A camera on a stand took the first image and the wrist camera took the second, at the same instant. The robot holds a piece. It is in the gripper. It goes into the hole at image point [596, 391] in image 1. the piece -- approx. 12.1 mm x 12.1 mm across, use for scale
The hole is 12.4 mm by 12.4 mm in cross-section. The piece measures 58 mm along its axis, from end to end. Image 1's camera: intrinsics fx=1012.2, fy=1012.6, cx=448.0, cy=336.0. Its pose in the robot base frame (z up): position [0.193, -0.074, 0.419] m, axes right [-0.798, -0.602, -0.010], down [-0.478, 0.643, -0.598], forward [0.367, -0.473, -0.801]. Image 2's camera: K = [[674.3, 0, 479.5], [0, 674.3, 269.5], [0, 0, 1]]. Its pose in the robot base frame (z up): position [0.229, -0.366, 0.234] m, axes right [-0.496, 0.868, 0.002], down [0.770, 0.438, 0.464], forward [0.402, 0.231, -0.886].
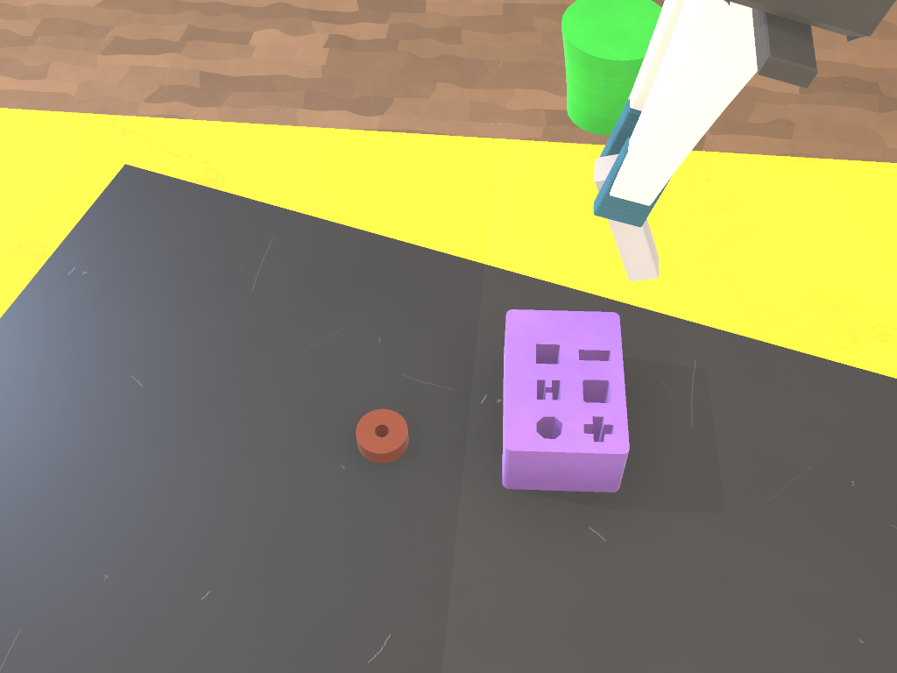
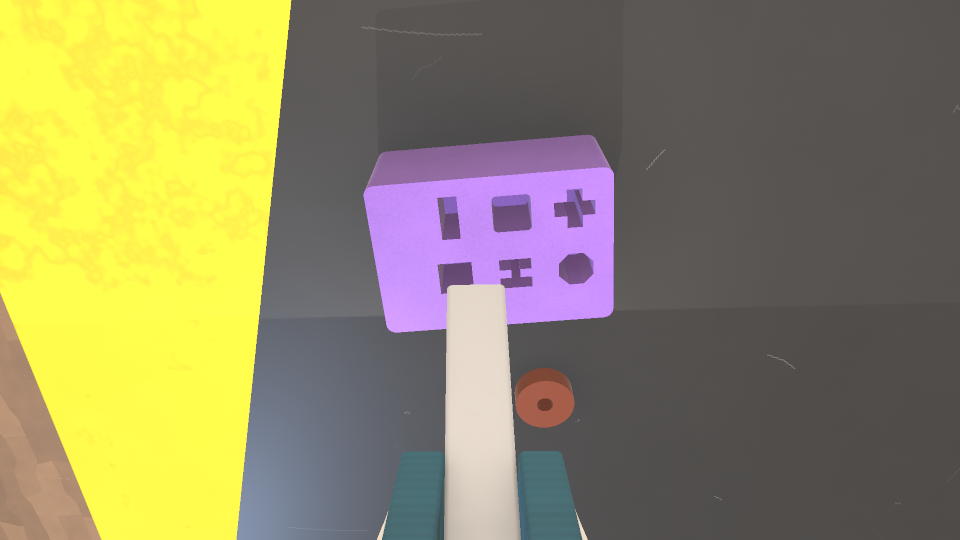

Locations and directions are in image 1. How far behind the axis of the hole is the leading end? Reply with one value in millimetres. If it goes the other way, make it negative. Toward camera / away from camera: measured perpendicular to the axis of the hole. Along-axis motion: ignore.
12.4

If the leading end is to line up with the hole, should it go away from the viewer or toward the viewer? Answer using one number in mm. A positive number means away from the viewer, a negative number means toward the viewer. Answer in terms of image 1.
-12.4

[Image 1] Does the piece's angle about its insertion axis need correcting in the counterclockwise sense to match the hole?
Yes.

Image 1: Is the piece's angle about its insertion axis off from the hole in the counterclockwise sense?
No.

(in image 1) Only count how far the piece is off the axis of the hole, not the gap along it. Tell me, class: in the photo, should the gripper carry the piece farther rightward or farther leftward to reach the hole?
It should carry it farther leftward.

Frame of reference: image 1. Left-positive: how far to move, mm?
8.9 mm

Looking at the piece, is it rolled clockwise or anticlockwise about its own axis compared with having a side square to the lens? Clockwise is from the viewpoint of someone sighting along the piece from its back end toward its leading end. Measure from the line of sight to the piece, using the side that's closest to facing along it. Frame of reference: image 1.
Clockwise

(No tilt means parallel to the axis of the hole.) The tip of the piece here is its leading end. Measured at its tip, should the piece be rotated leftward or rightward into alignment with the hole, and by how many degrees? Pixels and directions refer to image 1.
Leftward, 19°

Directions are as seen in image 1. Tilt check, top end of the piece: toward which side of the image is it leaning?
Left
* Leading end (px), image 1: (643, 268)
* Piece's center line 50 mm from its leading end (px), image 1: (615, 182)
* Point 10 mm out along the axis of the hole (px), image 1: (599, 378)
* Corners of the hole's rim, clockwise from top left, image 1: (582, 379), (609, 380), (611, 403), (583, 402)
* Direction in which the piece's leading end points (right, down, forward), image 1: [0.35, 0.58, 0.74]
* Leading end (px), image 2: (476, 303)
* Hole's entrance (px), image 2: (511, 213)
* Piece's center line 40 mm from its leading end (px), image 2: (480, 479)
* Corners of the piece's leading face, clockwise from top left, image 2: (446, 285), (504, 284), (503, 320), (448, 321)
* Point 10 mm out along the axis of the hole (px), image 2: (513, 226)
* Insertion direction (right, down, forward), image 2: [0.00, -0.46, 0.89]
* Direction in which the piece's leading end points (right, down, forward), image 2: [-0.02, -0.74, 0.68]
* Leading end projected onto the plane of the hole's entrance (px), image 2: (476, 182)
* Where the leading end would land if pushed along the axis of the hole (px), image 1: (620, 373)

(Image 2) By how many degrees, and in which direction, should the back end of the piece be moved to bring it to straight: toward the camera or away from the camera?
20°, toward the camera
